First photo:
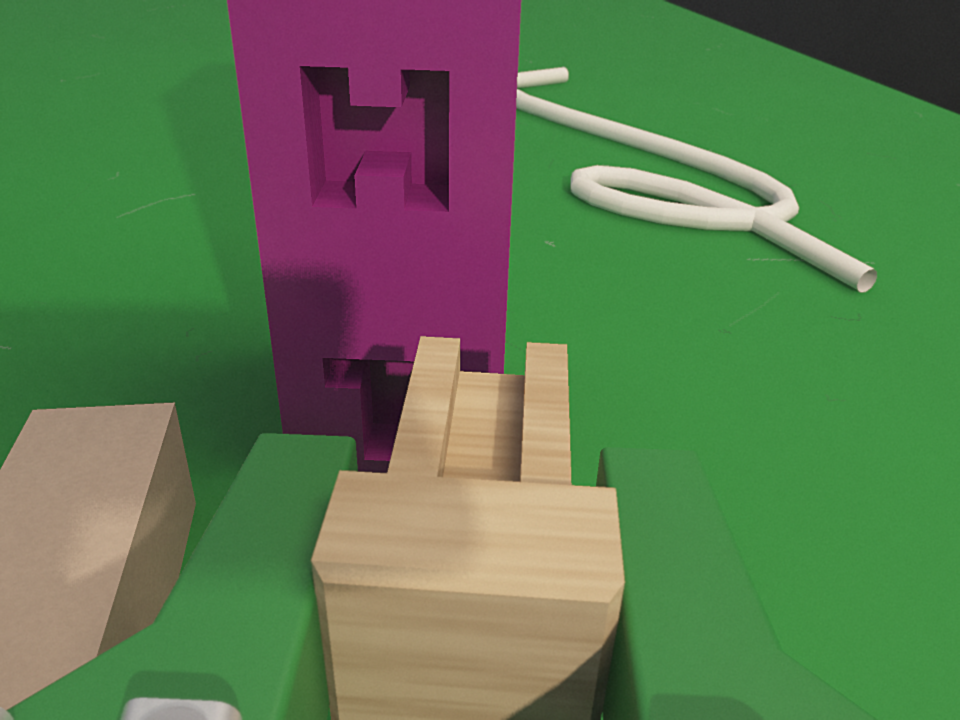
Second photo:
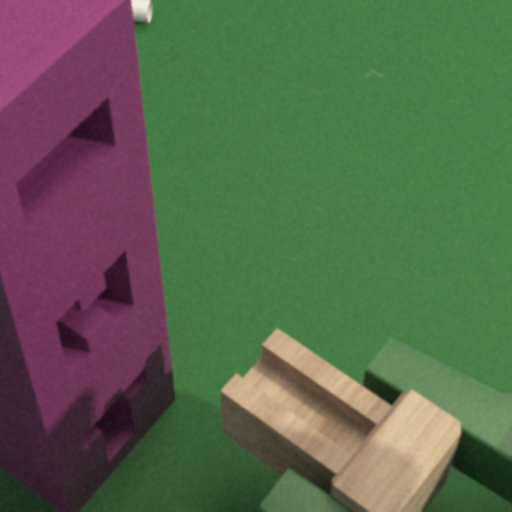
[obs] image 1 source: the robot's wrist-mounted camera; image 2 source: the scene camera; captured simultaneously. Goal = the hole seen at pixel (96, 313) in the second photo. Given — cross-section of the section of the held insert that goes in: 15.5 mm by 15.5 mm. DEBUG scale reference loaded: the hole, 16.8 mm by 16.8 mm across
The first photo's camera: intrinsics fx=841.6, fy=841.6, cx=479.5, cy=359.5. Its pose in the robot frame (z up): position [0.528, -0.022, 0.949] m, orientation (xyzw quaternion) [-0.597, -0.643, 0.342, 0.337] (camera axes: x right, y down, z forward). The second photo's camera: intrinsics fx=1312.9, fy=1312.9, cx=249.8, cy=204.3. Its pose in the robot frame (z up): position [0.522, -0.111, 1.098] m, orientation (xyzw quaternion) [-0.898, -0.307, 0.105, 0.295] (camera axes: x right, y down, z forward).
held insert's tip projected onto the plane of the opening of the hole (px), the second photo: x=161, y=323
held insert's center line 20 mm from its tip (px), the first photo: x=478, y=528
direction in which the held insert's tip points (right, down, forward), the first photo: [0.07, -0.55, 0.83]
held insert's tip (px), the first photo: x=491, y=399
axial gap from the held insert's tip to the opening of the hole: 19.7 mm
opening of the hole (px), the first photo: x=377, y=142
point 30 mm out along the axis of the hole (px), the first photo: x=330, y=252
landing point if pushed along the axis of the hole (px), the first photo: x=494, y=312
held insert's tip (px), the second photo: x=249, y=380
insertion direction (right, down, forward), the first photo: [0.03, -0.54, 0.84]

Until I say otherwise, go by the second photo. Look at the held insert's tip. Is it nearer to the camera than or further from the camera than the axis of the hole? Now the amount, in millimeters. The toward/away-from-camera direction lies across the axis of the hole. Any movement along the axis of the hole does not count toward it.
26.1 mm further

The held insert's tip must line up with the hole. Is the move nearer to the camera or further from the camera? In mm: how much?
26.1 mm nearer

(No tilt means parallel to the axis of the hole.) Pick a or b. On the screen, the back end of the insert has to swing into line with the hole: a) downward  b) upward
b

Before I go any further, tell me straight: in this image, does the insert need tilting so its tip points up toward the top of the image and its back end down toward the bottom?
No
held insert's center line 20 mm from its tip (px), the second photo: x=341, y=446
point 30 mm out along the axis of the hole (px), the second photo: x=245, y=412
